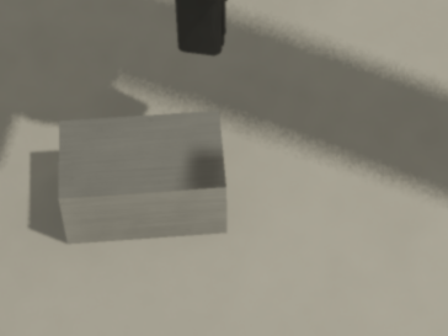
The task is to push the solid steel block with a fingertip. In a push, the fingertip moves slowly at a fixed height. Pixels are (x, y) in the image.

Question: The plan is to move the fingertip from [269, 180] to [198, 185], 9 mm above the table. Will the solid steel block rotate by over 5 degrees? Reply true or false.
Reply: false

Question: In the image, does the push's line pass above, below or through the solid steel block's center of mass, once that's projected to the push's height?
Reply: Through it

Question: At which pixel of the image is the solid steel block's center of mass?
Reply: [143, 177]

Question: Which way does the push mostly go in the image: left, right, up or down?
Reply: left
